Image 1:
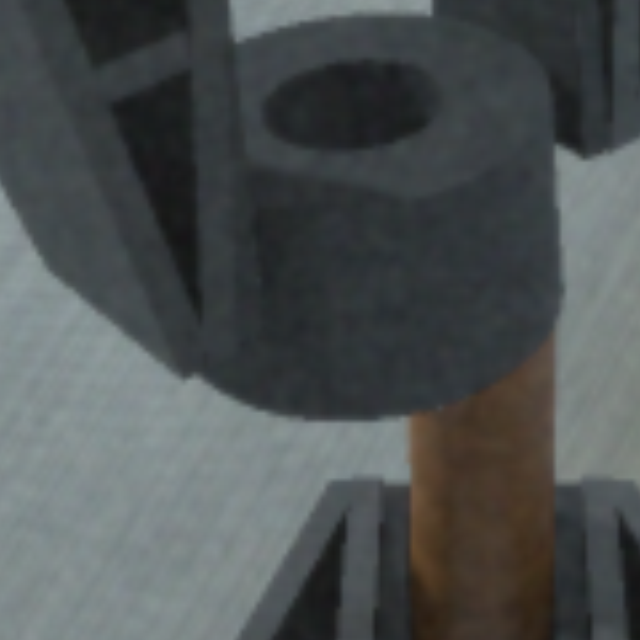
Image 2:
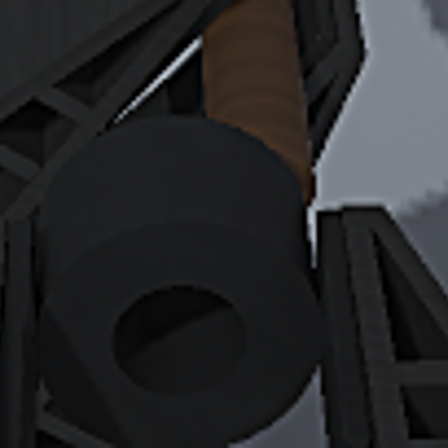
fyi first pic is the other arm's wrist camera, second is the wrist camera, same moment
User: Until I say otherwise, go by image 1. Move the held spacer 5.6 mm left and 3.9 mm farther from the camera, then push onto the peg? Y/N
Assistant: No. That move goes the wrong way. Tilt the held spacer's tail end 3.9 deg right and 5.4 deg closer to the camera, pivoting on its leading end. Move the held spacer 5.6 mm right and 3.9 mm farther from the camera. Then guide it straight on.

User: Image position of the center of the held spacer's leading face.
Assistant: x=370, y=306

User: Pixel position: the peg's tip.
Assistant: x=482, y=294

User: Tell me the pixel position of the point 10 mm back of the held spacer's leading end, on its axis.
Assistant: x=354, y=122

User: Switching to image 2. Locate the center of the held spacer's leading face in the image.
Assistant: x=172, y=226

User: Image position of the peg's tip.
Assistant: x=265, y=199

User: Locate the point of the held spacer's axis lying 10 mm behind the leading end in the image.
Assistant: x=178, y=330

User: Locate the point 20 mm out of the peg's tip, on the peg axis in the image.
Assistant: x=290, y=440

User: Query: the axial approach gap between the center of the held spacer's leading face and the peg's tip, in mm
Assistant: 2.5 mm

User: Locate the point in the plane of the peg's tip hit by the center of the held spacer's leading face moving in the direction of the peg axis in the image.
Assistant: x=170, y=199

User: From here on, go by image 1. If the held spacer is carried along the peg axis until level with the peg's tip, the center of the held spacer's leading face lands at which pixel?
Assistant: x=371, y=347

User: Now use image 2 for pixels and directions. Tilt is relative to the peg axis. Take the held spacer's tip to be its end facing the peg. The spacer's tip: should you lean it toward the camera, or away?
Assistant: toward
